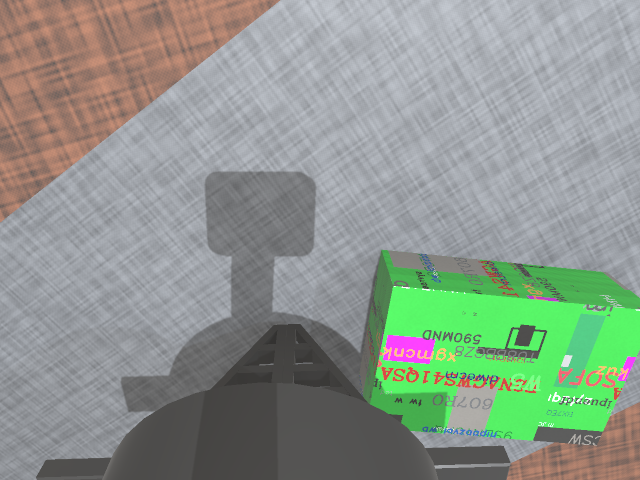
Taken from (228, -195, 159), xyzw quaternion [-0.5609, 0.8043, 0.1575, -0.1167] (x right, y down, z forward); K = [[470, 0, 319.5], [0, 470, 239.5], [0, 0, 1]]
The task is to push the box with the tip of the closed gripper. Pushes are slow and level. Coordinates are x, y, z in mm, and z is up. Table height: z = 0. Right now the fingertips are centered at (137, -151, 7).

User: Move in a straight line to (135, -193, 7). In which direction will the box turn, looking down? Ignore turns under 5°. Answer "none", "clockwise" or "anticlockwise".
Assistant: clockwise

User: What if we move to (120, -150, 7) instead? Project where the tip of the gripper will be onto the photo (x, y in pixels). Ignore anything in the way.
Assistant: (302, 365)
